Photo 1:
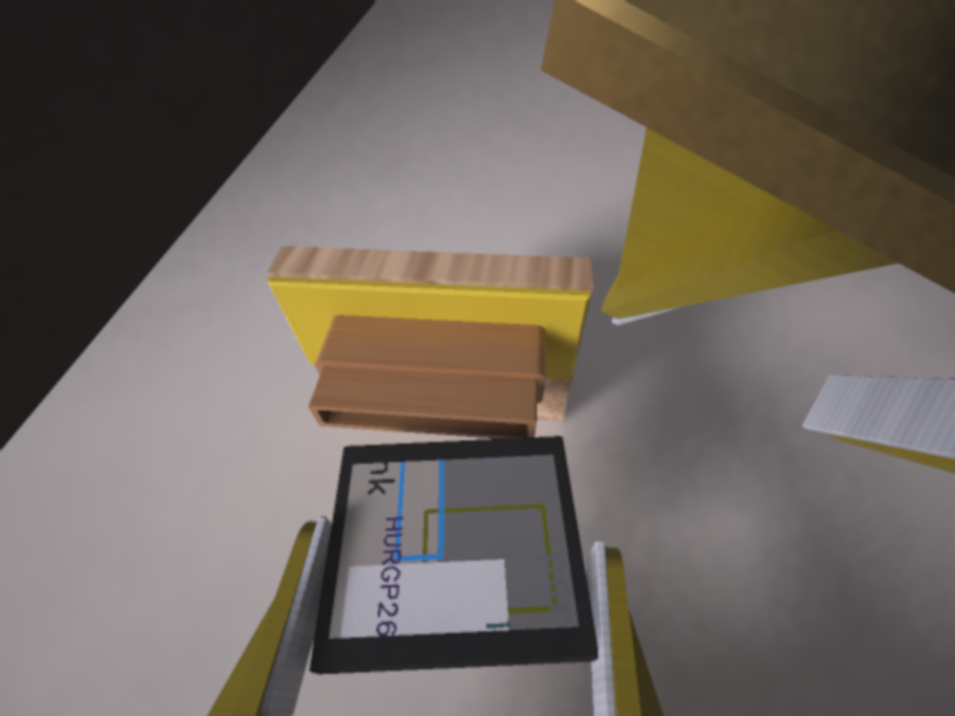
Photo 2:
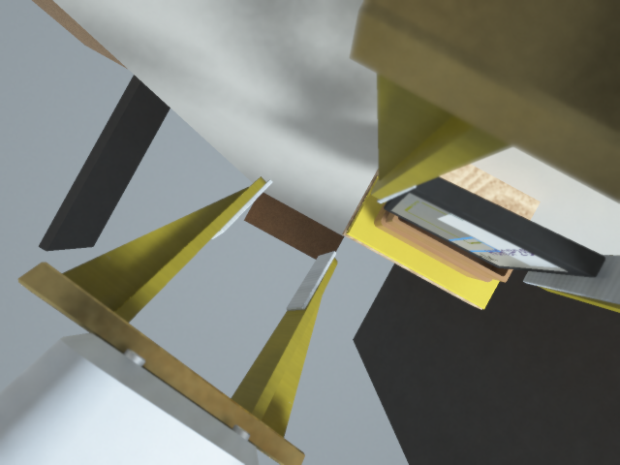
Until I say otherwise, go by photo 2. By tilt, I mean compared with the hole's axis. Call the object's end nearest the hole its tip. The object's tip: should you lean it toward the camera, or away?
toward
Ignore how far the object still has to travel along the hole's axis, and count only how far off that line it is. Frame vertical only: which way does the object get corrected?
Toward the bottom
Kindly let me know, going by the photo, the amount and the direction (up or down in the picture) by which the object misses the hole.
Up, 4 mm
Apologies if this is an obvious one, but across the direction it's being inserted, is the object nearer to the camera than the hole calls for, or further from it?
nearer
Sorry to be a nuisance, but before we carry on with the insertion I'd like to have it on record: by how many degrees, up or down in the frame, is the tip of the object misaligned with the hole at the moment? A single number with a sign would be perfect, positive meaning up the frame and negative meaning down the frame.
-3°
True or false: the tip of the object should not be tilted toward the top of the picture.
False
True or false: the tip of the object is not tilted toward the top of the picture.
True
